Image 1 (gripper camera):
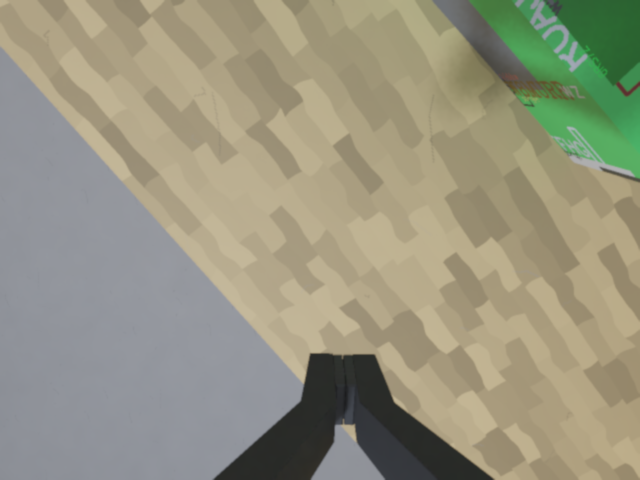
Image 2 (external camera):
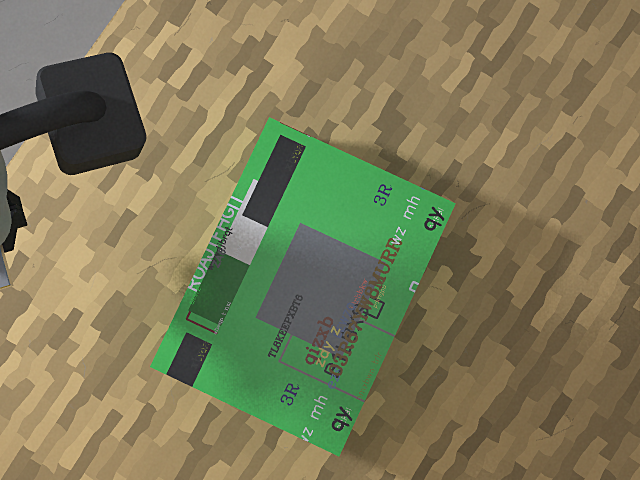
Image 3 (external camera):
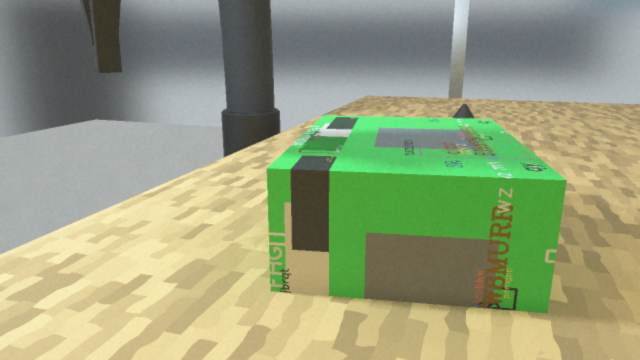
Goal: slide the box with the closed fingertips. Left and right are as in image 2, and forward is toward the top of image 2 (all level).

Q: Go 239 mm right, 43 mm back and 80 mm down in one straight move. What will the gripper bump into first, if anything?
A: The box
